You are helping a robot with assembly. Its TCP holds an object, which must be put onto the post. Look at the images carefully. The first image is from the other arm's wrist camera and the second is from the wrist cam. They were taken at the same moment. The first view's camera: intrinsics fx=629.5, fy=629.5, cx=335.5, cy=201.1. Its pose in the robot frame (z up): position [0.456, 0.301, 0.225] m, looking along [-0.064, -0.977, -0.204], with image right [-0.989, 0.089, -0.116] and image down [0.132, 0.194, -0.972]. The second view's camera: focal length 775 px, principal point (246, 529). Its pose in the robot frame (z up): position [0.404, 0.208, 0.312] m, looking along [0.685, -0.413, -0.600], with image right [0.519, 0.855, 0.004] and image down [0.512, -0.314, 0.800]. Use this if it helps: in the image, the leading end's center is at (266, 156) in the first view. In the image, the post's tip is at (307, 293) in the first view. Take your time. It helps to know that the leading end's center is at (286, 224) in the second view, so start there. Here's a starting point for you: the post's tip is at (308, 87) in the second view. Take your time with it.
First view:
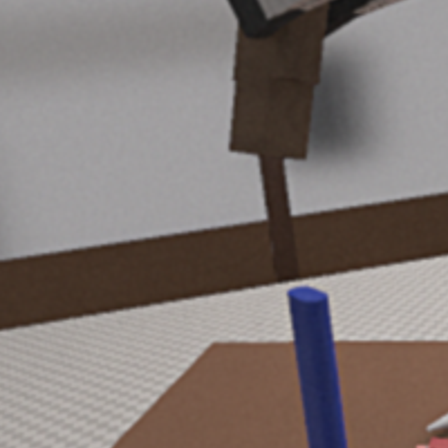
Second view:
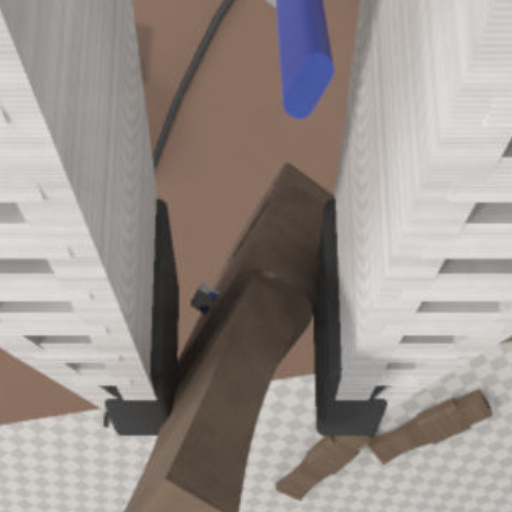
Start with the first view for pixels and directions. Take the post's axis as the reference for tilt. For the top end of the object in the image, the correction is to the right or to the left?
left
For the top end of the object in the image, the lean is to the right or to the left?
right
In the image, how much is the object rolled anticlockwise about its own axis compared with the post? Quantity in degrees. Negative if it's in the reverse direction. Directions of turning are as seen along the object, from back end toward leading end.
-1
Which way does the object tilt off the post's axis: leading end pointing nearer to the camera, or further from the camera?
nearer
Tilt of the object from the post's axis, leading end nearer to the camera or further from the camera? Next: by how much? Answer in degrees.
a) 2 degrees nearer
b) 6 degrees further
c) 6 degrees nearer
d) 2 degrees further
c
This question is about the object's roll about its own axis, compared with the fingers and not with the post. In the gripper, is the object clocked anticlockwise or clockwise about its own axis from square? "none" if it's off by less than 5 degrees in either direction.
clockwise
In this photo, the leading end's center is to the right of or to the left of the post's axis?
left
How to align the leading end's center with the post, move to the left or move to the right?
right
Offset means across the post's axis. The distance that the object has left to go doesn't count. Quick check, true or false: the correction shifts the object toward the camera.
True
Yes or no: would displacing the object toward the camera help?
Yes
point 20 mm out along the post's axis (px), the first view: (293, 189)
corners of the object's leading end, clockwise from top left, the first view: (226, 151), (270, 155), (308, 161), (261, 156)
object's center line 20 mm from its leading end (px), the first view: (277, 49)
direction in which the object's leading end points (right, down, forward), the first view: [-0.11, 0.99, 0.08]
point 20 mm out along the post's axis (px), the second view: (315, 153)
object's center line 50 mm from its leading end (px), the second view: (200, 437)
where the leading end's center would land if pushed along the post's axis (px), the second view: (281, 134)
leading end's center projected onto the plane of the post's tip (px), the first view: (284, 284)
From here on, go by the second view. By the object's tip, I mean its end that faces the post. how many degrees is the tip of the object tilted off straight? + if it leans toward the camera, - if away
-10°
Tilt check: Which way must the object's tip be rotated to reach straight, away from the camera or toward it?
The tip must be rotated 10° toward the camera.
